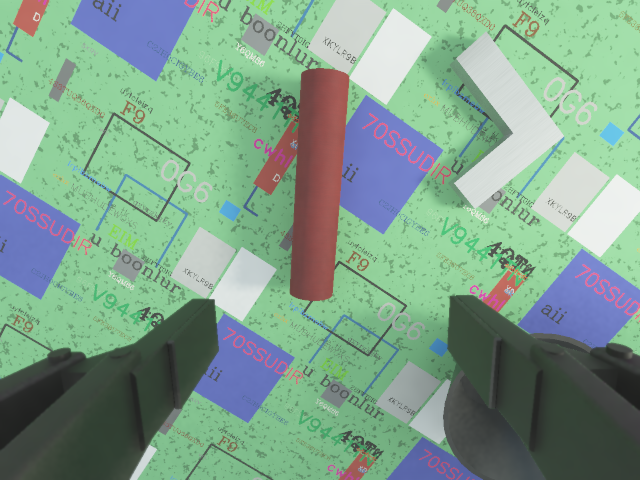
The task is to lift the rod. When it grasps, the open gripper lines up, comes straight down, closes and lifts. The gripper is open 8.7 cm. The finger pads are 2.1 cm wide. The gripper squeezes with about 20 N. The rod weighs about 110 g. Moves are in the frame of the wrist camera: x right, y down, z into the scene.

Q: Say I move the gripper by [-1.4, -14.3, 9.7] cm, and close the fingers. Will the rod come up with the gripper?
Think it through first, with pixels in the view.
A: Open fingertips: [241, 76] and [370, 72]
Their height above the table: 1.2 cm
Way in: clear.
The fingers overlap it by 2.0 cm from their tips.
Width at the pads: 3.1 cm
Once gripped, the pads press on it head-on.
Weight: about 110 g
Center of mass: [317, 191], 7.3 cm horizontally from the middle of where it's gripped
The pads can hold that.
Answer: Yes.

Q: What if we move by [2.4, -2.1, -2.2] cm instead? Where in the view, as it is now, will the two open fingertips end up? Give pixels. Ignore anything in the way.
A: [270, 275] and [553, 270]

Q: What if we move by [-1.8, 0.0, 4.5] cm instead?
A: [211, 302] and [379, 300]

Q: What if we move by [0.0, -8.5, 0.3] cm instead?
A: [219, 104] and [444, 97]
